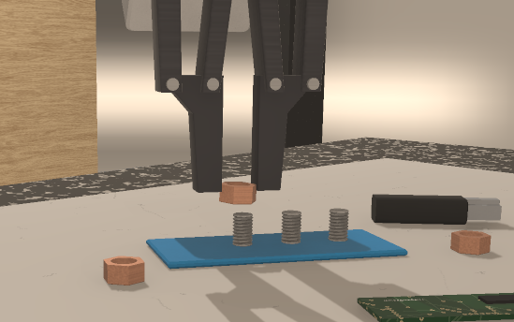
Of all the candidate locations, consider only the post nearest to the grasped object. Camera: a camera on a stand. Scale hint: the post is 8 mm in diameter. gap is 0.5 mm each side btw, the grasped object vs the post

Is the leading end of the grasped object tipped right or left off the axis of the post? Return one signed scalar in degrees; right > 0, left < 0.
-2
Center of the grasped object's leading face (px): (237, 201)
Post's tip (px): (243, 213)
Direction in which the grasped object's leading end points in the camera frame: [-0.04, 0.98, 0.19]
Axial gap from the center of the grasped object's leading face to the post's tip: 5 mm
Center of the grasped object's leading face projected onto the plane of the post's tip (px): (237, 214)
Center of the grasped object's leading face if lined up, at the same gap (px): (243, 201)
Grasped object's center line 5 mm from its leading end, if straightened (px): (237, 188)
